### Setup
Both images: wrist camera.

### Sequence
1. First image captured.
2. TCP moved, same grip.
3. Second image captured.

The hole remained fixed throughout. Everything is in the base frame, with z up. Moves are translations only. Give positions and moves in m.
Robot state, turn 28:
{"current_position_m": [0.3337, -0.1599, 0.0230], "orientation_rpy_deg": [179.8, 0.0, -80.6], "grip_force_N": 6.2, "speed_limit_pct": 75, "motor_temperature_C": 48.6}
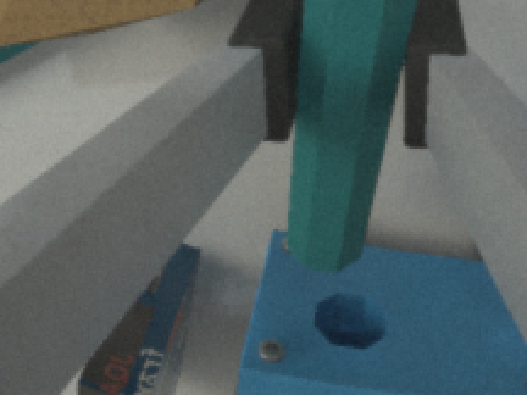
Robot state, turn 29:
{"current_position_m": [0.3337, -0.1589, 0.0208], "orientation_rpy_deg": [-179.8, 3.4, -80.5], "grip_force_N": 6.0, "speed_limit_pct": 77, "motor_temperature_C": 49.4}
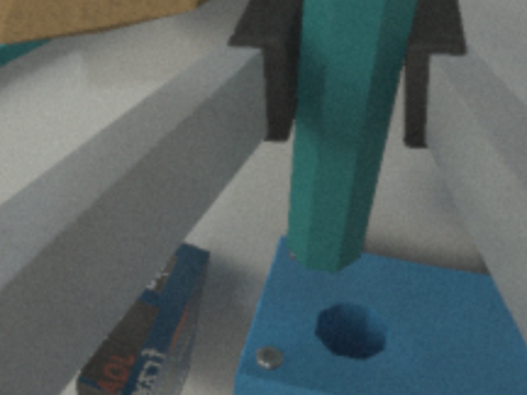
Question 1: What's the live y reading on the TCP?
-0.1589 m

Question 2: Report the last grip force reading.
6.0 N
